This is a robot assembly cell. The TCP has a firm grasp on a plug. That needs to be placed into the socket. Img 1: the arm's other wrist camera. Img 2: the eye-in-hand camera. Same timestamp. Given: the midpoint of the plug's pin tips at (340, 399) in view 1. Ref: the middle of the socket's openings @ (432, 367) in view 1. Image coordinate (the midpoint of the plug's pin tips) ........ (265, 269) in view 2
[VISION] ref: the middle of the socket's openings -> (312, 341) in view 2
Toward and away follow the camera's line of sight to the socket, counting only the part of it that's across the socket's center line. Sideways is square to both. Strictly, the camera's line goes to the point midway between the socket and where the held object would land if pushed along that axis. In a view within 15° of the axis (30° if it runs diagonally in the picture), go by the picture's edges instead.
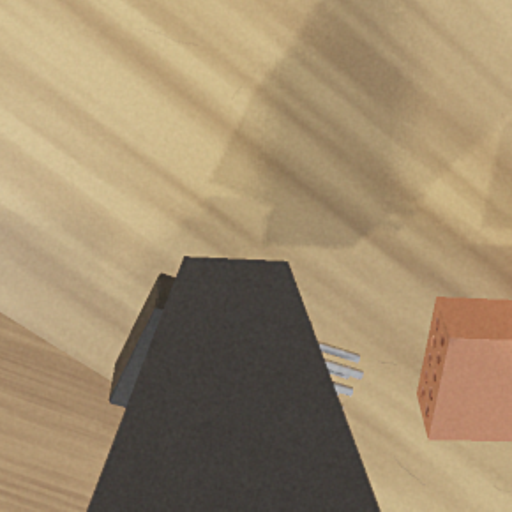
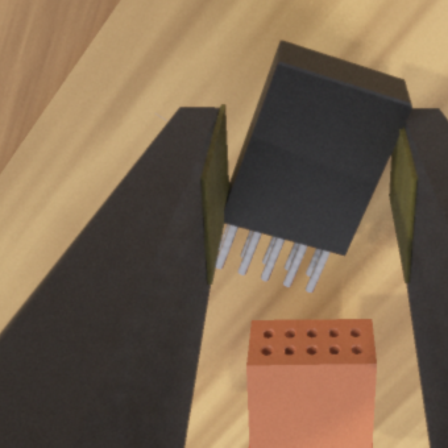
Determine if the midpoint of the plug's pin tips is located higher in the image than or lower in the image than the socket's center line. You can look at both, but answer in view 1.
lower

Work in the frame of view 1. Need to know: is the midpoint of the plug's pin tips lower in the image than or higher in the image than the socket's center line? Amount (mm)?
lower, 5.0 mm

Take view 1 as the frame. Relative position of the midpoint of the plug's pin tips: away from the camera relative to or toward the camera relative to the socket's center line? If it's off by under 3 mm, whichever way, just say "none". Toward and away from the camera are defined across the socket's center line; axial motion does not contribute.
away

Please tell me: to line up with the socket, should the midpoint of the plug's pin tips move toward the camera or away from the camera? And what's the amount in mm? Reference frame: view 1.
toward, 5.1 mm

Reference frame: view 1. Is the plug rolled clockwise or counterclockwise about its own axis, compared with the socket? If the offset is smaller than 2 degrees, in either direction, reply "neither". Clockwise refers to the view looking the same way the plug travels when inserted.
neither

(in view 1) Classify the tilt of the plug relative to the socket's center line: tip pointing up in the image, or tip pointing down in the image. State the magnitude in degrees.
down, 13 degrees

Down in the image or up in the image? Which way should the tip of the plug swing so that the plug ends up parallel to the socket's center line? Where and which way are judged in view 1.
up

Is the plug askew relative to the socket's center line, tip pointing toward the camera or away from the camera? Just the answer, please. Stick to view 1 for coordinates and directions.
away

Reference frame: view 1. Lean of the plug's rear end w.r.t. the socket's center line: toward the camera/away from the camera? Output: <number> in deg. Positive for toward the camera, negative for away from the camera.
14
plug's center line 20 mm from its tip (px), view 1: (224, 364)
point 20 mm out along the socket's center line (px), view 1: (307, 363)
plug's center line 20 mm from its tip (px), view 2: (309, 161)
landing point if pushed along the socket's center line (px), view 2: (267, 340)
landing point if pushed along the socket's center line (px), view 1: (424, 401)
